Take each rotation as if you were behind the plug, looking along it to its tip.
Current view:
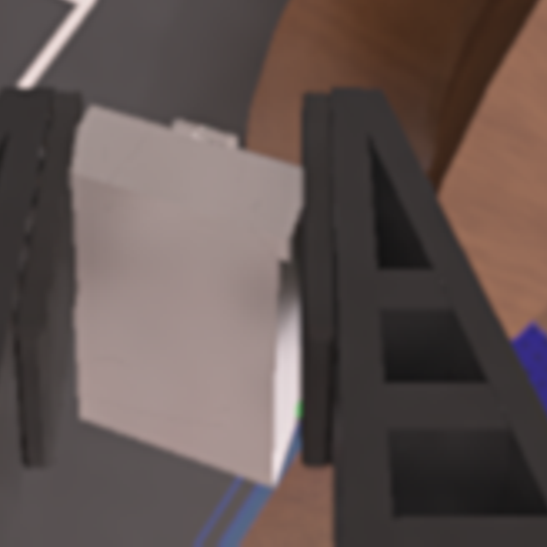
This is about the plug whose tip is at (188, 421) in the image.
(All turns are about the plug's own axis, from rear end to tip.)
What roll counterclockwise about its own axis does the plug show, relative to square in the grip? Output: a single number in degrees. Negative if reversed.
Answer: -19
